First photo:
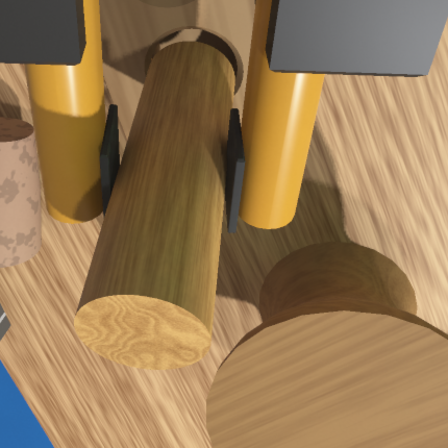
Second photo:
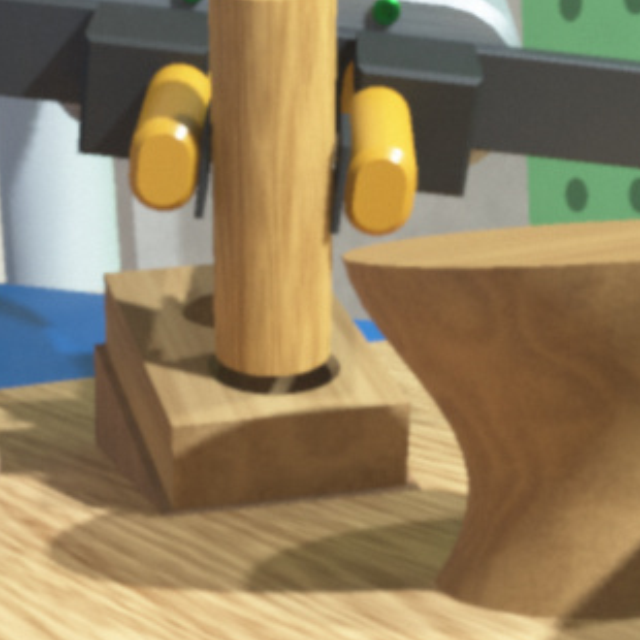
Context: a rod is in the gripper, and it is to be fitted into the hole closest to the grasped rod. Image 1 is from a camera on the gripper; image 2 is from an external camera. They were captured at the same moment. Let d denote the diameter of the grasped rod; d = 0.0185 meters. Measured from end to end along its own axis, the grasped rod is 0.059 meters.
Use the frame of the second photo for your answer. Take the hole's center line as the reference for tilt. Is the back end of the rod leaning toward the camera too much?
Yes
